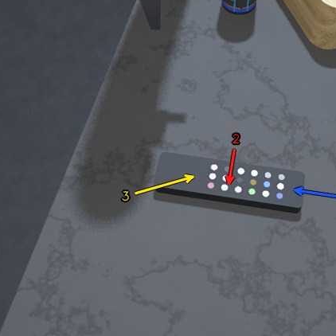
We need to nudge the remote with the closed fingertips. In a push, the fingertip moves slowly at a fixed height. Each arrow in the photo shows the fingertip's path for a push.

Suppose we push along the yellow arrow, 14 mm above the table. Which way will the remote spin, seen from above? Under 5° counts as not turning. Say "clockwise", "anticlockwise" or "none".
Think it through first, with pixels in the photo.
The push goes from (135, 193) to (192, 176).
In the photo, it goes mostly right.
The center of mass is at (229, 182).
The push's line passes above the center of mass.
Pushing right, above the center of mass, turns it clockwise.
Answer: clockwise
